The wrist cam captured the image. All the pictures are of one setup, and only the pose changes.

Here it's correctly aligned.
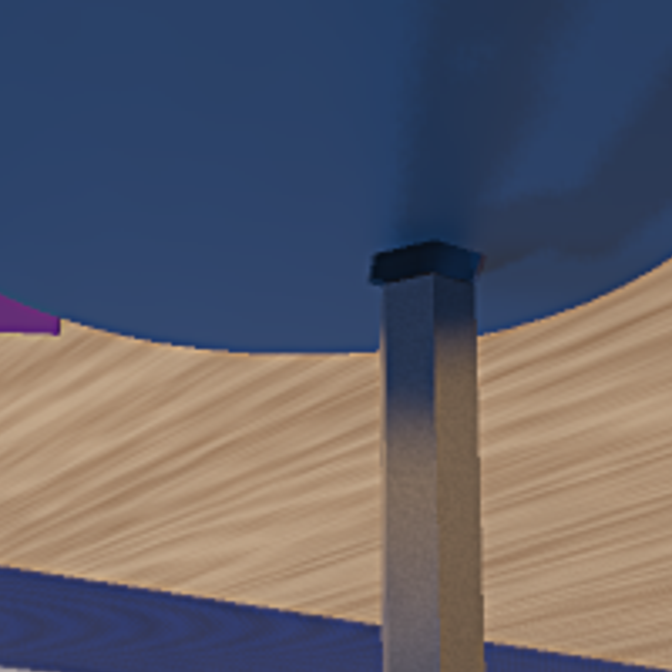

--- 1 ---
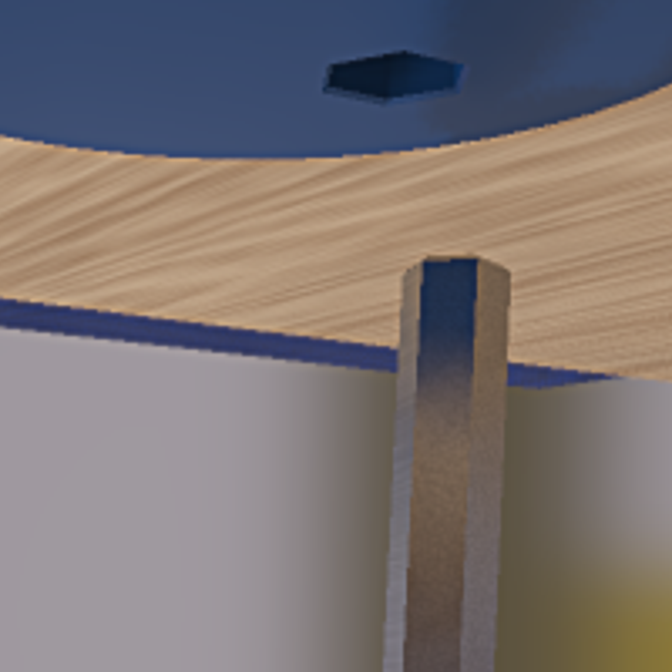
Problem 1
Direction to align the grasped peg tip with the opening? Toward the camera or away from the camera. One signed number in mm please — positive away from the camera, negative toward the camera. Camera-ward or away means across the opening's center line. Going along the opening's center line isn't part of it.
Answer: -26.0

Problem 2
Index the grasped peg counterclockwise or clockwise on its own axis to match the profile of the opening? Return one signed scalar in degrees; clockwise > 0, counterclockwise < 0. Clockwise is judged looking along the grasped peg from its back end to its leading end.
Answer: -14

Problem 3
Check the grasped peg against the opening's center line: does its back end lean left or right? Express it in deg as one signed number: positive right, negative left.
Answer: -2

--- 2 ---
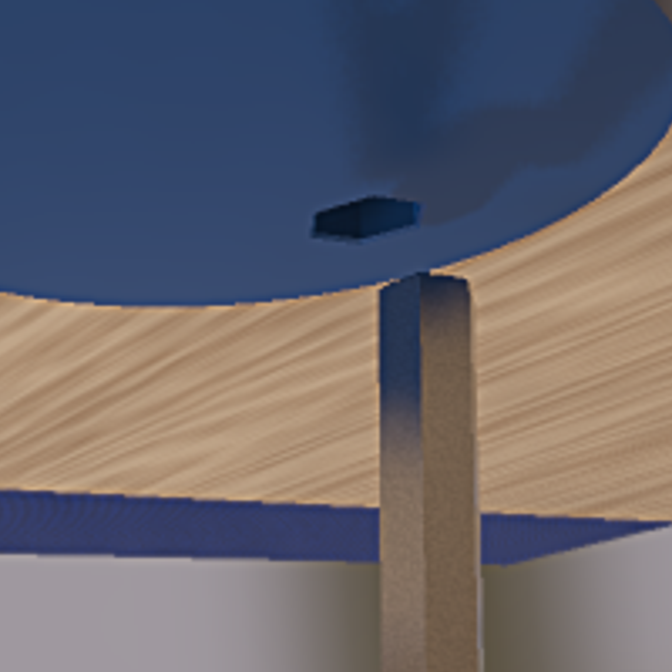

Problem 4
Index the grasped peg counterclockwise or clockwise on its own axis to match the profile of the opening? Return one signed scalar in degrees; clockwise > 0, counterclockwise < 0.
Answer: 15

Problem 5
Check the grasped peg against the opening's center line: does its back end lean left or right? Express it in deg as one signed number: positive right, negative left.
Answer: -4

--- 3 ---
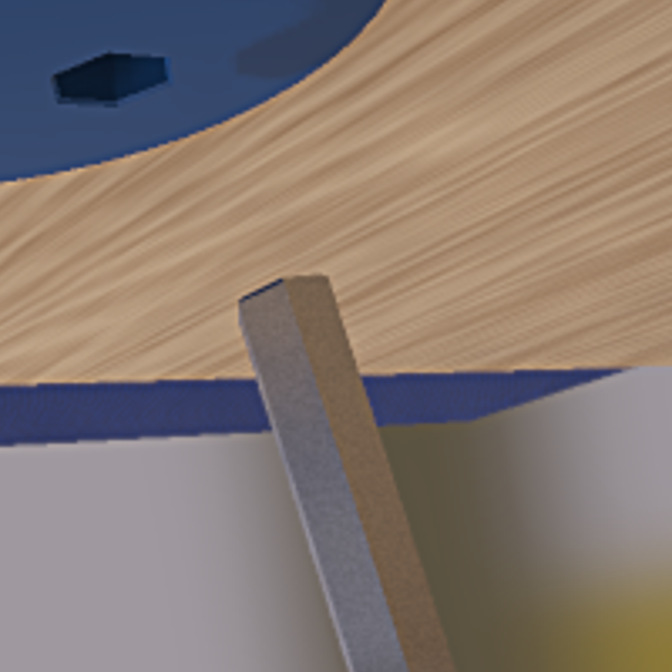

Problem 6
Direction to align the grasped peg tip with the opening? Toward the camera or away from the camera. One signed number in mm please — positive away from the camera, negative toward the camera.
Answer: -5.2

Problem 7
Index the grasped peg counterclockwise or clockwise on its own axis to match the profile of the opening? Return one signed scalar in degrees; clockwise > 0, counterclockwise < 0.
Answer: 0

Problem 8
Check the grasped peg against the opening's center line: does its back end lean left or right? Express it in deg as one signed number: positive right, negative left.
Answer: 8

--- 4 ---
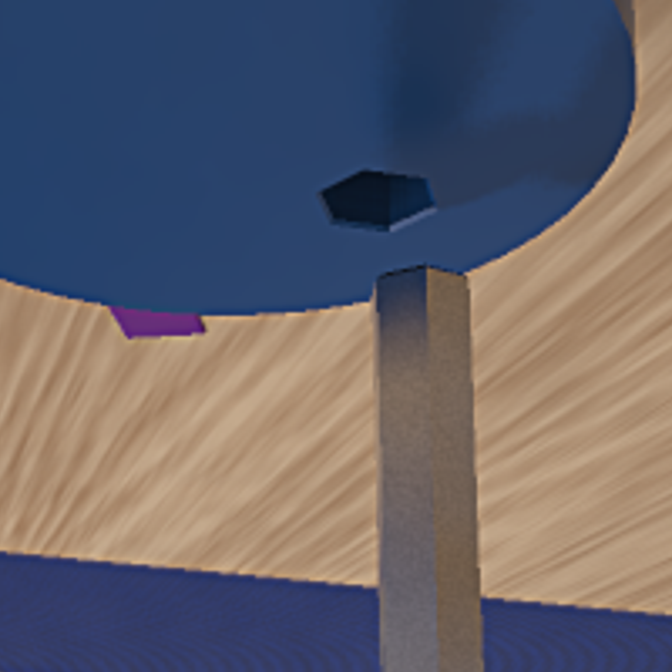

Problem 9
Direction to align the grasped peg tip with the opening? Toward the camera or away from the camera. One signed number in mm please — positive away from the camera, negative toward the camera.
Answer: 0.8

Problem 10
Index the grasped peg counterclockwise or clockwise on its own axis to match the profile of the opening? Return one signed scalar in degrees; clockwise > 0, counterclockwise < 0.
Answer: -17

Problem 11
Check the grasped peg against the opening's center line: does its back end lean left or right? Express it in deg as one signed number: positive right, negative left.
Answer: 1
